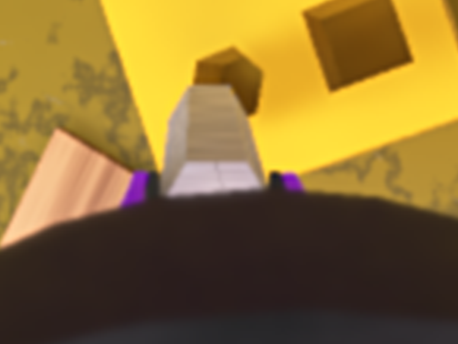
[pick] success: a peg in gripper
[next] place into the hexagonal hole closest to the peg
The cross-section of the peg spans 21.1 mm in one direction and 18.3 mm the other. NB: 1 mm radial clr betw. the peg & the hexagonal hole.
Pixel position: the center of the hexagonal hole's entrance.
[226, 86]
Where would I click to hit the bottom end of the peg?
[208, 119]
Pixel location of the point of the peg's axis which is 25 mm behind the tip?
[210, 138]
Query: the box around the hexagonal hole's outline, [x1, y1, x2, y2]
[190, 47, 263, 126]
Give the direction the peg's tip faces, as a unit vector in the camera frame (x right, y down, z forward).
[0.00, -0.26, 0.97]
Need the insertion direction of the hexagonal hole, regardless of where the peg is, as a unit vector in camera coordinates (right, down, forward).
[0.32, -0.08, 0.94]
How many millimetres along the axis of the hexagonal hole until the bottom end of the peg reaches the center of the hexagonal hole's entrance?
Unclear at this size: about 1 to 30 mm. A closer look would help.
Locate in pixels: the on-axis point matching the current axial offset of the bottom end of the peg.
[203, 84]
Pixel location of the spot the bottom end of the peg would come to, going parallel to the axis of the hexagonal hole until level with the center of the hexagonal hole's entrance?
[231, 118]
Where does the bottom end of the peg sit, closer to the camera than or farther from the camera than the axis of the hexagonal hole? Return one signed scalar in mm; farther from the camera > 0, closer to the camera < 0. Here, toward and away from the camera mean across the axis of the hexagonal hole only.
-1.8
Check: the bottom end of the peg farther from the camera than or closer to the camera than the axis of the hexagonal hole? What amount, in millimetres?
1.8 mm closer
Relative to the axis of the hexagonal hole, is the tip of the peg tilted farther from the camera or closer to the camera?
farther
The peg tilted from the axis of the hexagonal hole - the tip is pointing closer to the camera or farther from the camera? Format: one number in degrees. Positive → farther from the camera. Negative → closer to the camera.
19.1
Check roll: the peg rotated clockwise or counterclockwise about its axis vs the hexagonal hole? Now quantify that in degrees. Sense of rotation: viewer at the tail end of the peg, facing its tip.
21.6° clockwise
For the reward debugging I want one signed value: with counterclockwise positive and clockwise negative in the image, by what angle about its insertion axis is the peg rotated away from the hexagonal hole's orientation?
-21.6°
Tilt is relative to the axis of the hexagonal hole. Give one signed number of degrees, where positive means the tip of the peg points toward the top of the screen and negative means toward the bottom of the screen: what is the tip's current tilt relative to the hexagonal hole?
9.3
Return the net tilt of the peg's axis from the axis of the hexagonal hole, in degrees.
21.2
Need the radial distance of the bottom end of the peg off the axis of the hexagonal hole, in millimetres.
9.1
